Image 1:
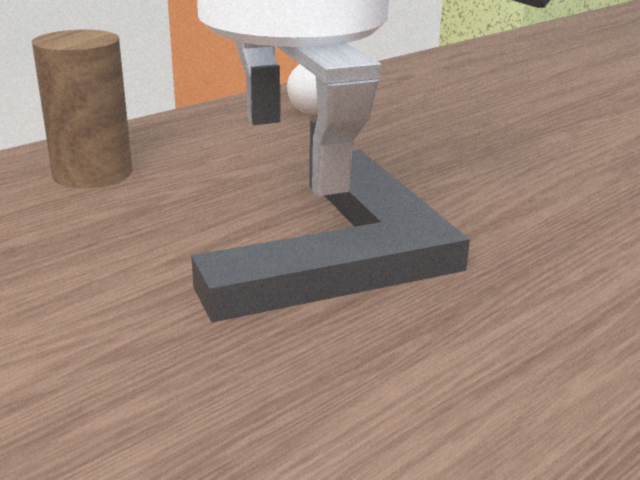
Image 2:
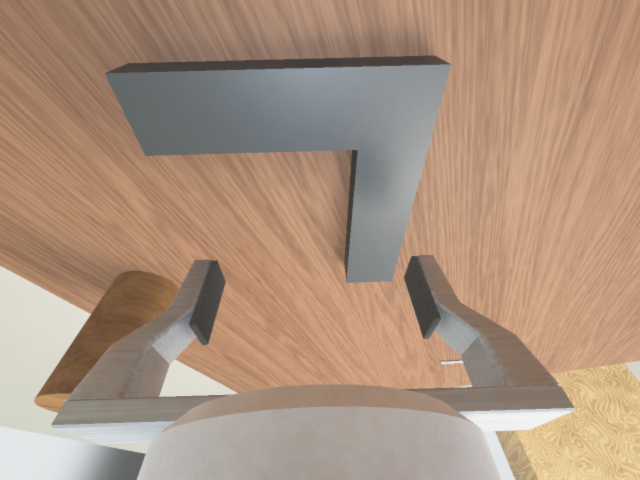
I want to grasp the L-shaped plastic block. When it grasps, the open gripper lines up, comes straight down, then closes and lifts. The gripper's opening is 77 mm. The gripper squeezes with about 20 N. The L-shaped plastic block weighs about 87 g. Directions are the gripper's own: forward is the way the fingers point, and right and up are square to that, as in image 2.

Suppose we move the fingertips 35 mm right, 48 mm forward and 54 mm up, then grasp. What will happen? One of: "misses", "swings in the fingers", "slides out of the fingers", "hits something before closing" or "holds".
hits something before closing
